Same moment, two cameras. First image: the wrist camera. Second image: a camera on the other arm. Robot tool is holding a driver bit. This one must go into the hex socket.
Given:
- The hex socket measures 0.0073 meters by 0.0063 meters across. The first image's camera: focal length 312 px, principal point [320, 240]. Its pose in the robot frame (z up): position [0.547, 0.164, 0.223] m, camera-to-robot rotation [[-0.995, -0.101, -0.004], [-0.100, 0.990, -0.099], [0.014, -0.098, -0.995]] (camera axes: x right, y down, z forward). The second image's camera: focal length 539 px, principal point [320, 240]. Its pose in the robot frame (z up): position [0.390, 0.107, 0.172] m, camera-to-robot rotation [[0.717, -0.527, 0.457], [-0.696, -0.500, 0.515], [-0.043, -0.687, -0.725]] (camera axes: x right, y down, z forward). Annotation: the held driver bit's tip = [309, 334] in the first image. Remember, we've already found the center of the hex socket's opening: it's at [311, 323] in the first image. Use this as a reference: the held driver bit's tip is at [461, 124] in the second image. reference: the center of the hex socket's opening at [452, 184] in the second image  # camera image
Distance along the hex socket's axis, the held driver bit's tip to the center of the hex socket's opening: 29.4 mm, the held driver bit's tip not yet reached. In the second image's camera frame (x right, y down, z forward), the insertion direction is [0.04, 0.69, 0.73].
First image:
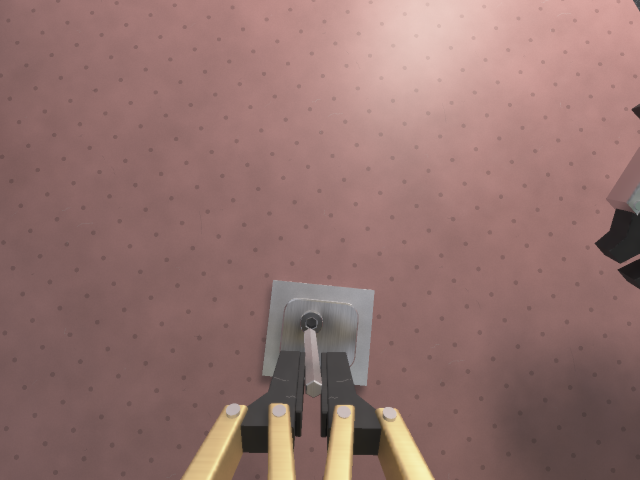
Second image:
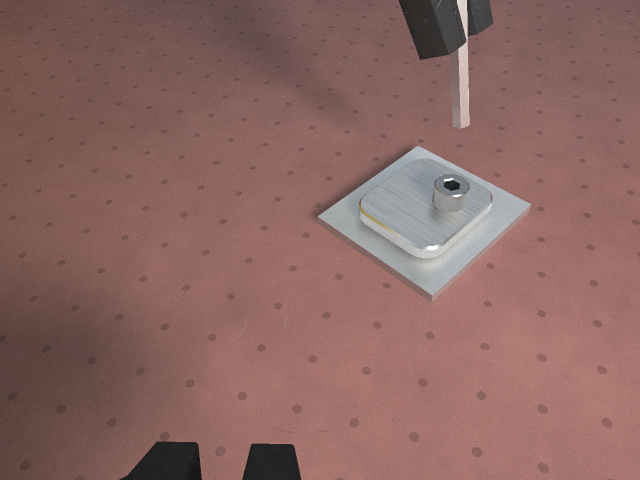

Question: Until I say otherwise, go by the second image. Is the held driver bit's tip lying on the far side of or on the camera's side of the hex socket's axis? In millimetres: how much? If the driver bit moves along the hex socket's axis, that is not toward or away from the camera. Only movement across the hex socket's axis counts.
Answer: 0.9 mm to the far side

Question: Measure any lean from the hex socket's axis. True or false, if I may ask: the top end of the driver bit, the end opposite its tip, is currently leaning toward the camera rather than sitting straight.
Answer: False
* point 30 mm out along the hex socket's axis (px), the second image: [462, 124]
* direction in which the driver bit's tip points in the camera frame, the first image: [-0.06, -0.07, 1.00]
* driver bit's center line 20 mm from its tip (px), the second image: [459, 76]
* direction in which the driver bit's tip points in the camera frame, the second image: [0.20, 0.72, 0.66]
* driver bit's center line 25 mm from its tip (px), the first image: [311, 354]
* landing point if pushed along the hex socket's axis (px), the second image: [450, 182]
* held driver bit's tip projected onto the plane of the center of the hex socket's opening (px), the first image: [310, 324]
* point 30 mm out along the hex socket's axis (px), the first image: [310, 332]
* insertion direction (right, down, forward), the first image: [-0.01, 0.10, 1.00]
